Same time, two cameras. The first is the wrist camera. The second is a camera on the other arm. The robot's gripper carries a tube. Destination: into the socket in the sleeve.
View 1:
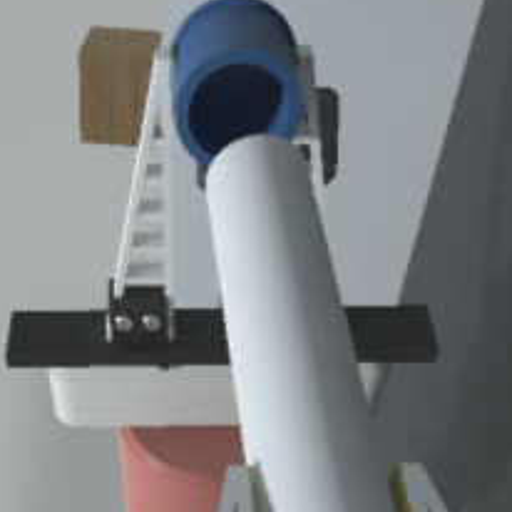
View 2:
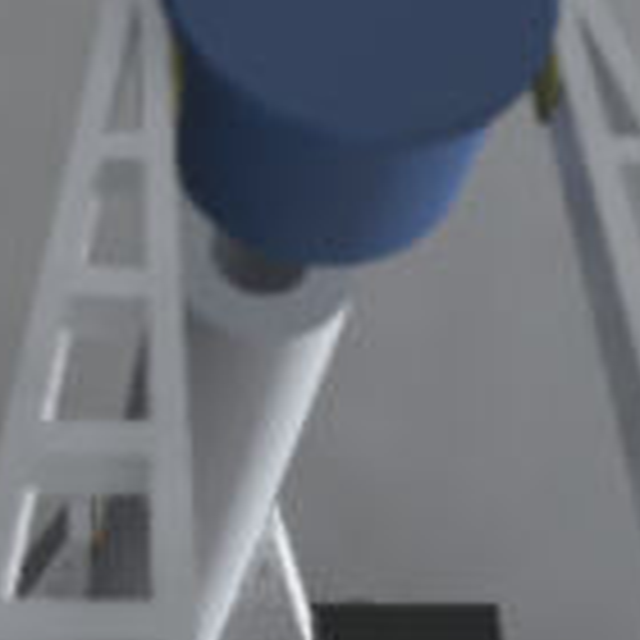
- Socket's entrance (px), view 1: (238, 114)
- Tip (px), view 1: (256, 180)
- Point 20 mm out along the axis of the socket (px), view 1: (244, 163)
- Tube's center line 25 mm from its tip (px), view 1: (274, 271)
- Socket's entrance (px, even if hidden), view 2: (313, 122)
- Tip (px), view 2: (259, 250)
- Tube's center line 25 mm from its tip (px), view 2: (223, 372)
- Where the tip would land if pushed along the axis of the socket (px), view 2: (290, 131)
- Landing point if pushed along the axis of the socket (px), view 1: (248, 118)
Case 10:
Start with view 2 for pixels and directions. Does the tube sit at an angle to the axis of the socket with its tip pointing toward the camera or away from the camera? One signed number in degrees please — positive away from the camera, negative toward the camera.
9
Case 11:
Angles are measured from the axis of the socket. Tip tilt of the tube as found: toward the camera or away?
As found, the tip is tilted 9° away from the camera.
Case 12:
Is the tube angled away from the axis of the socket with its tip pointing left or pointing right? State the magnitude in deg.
Right, 1 degree
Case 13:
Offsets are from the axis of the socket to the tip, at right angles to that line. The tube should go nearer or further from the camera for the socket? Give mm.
Further, 1.4 mm.
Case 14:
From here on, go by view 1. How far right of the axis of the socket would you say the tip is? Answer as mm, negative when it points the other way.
1.9
